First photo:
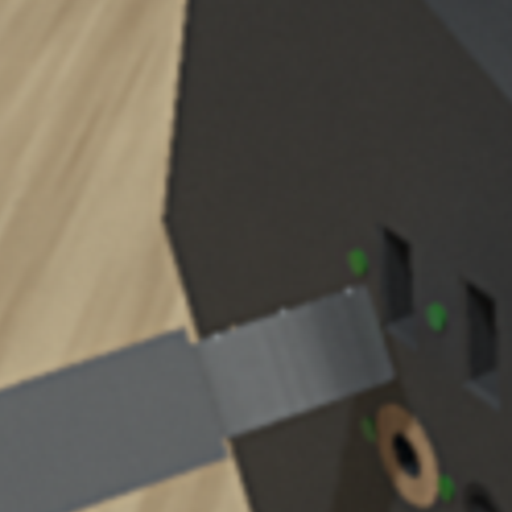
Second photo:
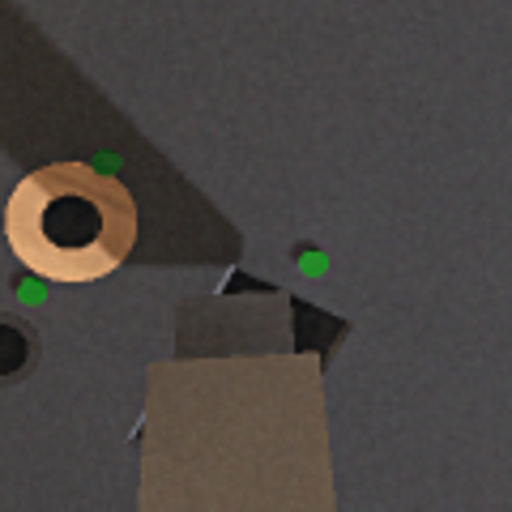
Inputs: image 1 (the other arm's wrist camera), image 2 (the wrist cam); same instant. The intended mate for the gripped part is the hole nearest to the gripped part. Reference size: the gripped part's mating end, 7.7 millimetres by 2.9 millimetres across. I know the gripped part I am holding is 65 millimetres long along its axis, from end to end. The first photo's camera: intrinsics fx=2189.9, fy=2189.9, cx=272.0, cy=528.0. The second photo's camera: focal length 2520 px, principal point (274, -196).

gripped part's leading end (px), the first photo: (375, 332)
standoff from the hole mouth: 2 mm
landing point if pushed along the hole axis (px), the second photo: (234, 297)
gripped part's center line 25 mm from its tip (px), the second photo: (237, 465)
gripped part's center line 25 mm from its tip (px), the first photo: (80, 434)
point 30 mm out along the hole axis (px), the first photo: (56, 416)
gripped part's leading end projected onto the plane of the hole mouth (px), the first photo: (397, 323)

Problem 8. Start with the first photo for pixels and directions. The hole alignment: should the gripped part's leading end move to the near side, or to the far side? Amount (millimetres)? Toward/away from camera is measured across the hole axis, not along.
near side, 2 mm

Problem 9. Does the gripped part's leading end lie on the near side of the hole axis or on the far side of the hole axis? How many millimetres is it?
far side, 2 mm
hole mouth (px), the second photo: (277, 320)
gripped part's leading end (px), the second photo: (234, 312)
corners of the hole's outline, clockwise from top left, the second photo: (234, 271), (347, 324), (319, 368), (208, 315)
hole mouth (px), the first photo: (396, 286)
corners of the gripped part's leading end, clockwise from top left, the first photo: (355, 287), (365, 284), (396, 378), (385, 379)

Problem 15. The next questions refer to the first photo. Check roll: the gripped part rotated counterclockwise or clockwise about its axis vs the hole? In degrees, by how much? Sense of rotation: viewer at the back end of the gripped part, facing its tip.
counterclockwise, 31°

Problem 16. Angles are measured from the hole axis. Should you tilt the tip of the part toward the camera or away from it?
away

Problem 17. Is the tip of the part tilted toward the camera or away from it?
toward
